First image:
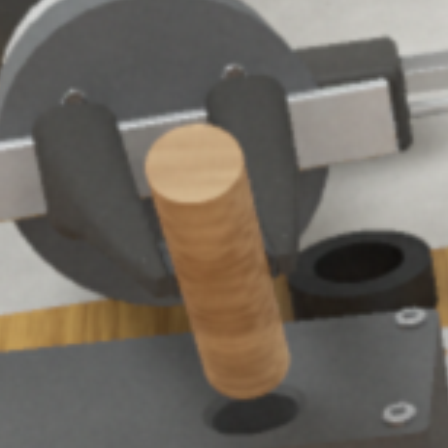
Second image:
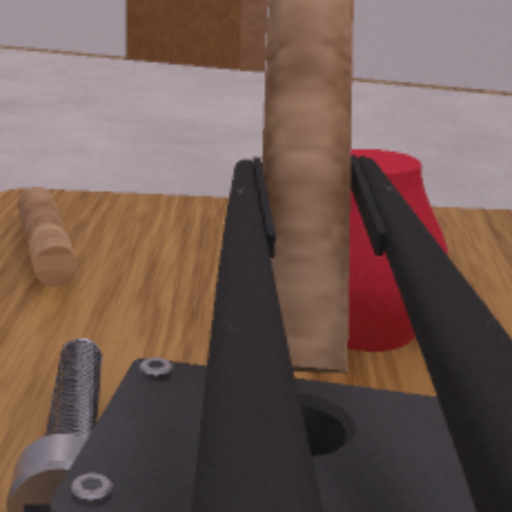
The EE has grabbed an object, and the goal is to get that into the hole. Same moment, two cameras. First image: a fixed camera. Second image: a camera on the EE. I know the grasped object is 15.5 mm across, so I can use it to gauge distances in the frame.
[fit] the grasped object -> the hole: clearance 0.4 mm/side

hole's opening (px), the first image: [254, 408]
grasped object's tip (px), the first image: [247, 362]
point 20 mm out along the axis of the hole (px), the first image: [236, 318]
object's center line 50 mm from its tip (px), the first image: [210, 224]
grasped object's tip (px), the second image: [300, 369]
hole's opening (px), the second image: [298, 422]
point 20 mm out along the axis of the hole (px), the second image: [305, 317]
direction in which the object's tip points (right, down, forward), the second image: [-0.07, 0.97, -0.23]
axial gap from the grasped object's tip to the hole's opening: 10.3 mm
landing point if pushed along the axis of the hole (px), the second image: [296, 422]
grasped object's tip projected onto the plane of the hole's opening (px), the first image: [256, 408]
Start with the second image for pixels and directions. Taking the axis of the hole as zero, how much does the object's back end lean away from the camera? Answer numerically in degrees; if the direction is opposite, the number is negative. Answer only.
32
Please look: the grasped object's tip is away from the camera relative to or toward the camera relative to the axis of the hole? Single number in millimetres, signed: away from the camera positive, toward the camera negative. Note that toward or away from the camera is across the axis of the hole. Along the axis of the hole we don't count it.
0.1
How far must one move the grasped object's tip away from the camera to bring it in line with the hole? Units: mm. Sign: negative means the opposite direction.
-0.1
